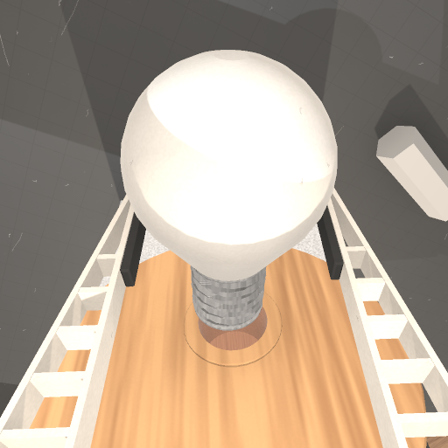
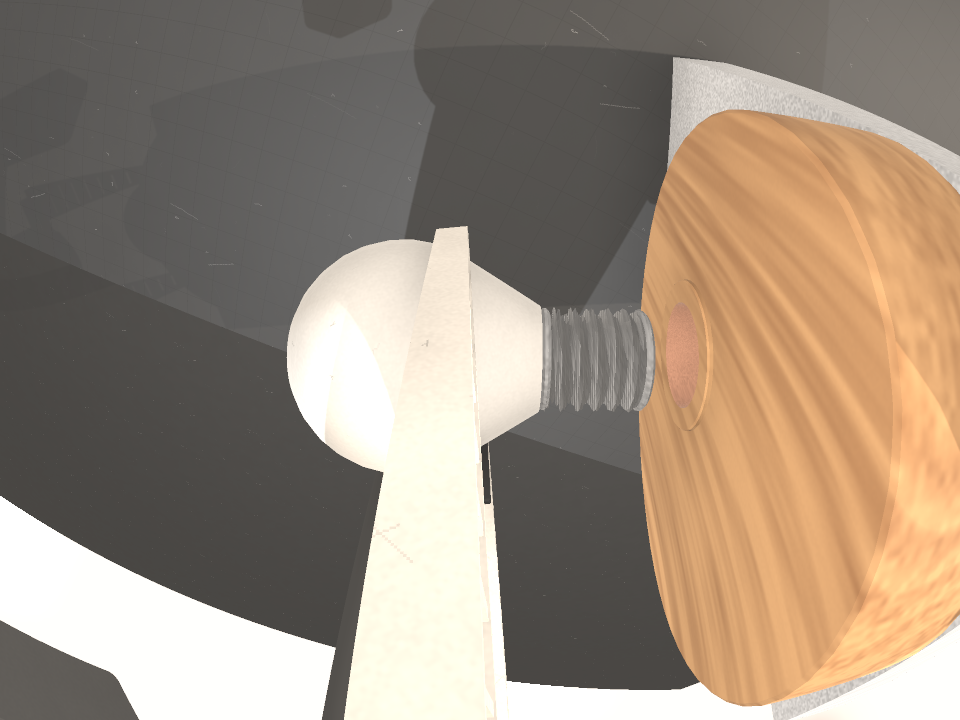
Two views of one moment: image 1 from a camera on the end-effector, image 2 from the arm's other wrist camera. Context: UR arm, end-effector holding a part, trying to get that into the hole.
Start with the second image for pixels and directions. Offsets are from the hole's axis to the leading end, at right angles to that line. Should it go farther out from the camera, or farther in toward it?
Farther in toward the camera, 1 mm.
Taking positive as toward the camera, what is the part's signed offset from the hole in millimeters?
-1 mm
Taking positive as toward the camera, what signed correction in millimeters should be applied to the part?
+1 mm
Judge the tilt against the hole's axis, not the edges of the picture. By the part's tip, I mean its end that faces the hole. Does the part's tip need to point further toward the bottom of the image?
No
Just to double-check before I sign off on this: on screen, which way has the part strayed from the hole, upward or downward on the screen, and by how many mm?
Downward, 1 mm
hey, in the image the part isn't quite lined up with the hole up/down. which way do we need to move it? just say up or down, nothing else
up
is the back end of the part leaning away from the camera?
no
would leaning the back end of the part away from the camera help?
yes
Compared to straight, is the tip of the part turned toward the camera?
No
